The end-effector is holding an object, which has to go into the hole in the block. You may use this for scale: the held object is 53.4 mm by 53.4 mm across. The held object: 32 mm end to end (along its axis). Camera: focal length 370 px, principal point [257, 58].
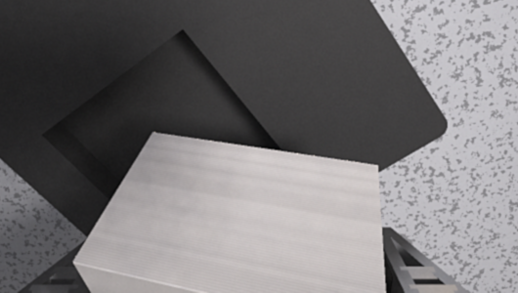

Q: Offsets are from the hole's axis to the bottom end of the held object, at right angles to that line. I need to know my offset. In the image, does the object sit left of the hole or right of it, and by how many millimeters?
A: Right of it, 29 mm
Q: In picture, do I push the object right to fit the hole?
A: No
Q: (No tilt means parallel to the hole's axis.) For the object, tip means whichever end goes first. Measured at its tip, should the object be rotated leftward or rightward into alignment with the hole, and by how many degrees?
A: Leftward, 9°
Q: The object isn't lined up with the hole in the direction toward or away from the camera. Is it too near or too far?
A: Too far
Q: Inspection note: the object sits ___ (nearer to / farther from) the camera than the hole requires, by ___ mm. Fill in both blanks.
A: Farther from, 5 mm
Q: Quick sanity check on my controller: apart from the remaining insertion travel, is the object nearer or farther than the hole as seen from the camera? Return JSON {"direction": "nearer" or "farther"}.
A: {"direction": "farther"}
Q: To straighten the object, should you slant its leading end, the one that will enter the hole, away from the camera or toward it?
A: away
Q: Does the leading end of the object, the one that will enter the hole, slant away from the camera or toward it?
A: toward
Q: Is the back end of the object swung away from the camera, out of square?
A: Yes
